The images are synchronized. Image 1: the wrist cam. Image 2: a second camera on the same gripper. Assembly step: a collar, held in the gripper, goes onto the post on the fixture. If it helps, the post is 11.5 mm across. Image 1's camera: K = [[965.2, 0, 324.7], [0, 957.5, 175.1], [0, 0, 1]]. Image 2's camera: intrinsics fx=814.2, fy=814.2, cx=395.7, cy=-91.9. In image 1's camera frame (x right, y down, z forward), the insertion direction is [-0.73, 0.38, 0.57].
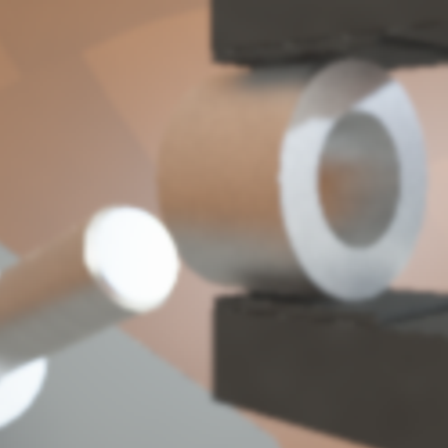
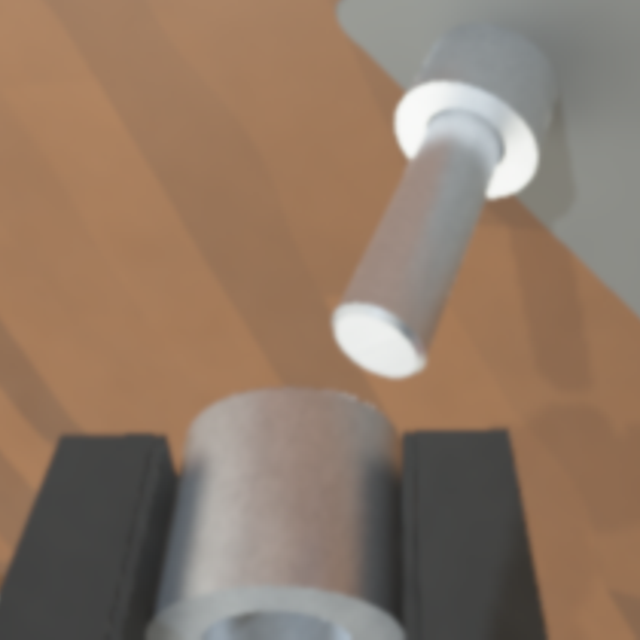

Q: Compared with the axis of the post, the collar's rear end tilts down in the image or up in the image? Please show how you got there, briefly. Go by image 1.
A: Leading end at (237, 179)
10 mm back along its center line: (315, 179)
If it were straight, that would be at (310, 139)
The difference has a component of 37.5 px down in the image
At about 10.79 px/mm, that's 37.5 / 10.79 = 3.5 mm
Its rear end leans asin(3.5 / 10) = 20° that way, so its leading end points up in the image
=> down
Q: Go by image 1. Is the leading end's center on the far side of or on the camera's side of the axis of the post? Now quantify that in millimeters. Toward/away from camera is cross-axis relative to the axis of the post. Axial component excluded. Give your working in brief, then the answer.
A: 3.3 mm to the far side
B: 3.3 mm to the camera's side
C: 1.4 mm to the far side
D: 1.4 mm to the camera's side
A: Image 1: leading end at (237, 179), post at (137, 254)
Image 2: leading end at (295, 446), post at (375, 346)
Let g be the gap along the axis, d the offset away from image 1's camera, and s the offset downward in image 1
s ≈ -1.8 mm
In image 1 it looks 11.9 mm out along the axis: 0.68 g + 0.73 d + 0.01 s = 11.9
In image 2 it looks 11.3 mm out along the axis: 0.87 g - 0.41 d - 0.27 s = 11.3
Solving: g = 14.0 mm, d = 3.3 mm
=> A
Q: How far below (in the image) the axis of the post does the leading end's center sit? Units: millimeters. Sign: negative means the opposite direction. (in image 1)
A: -1.8
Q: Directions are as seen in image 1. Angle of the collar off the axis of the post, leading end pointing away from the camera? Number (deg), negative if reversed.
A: +8
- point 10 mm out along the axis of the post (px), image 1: (200, 220)
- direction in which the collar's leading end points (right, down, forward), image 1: [-0.77, 0.01, 0.63]
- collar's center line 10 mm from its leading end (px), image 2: (283, 567)
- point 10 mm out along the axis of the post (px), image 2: (338, 432)
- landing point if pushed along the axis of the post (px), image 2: (352, 323)
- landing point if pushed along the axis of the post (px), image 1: (149, 228)
